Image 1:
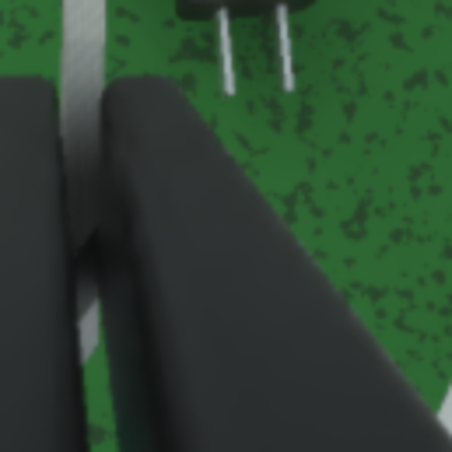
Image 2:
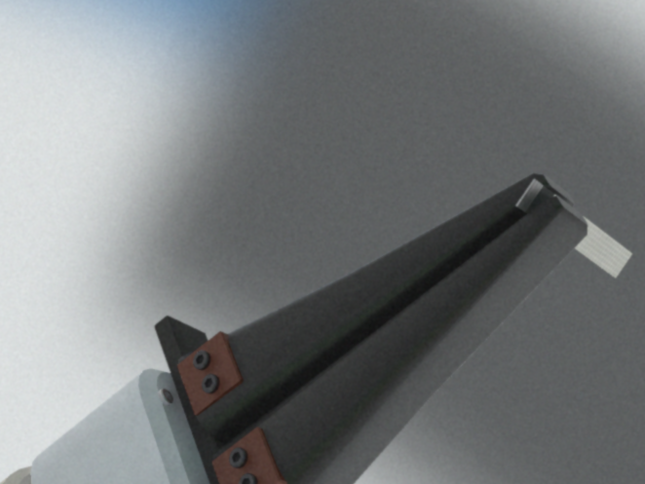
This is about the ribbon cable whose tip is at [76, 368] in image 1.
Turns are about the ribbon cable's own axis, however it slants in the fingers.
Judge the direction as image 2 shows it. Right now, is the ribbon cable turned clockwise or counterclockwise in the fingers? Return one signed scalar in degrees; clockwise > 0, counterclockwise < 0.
-22
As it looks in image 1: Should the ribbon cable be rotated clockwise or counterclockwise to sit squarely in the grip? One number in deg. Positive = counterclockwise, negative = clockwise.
22
